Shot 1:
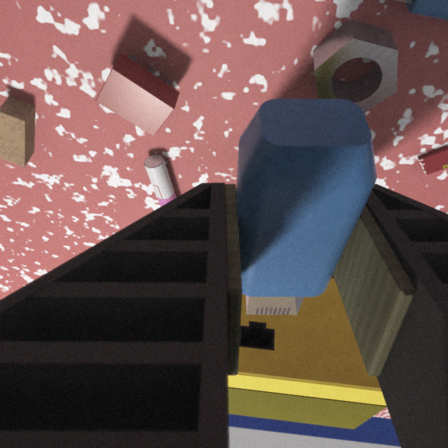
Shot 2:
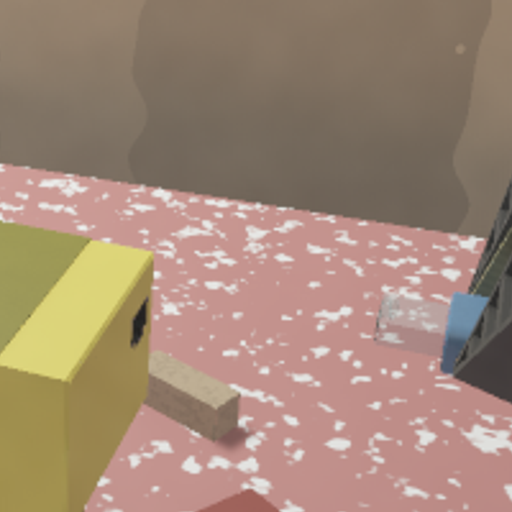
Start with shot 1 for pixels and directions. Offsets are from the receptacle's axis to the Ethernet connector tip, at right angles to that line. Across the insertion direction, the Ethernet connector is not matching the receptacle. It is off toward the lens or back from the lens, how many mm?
Toward the lens, 14.2 mm.
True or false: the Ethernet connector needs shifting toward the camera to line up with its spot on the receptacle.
False
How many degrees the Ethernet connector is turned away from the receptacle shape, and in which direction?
6.3° counterclockwise
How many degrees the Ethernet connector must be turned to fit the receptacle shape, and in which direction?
6.3° clockwise
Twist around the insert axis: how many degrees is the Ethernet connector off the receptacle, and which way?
6.3°, counterclockwise
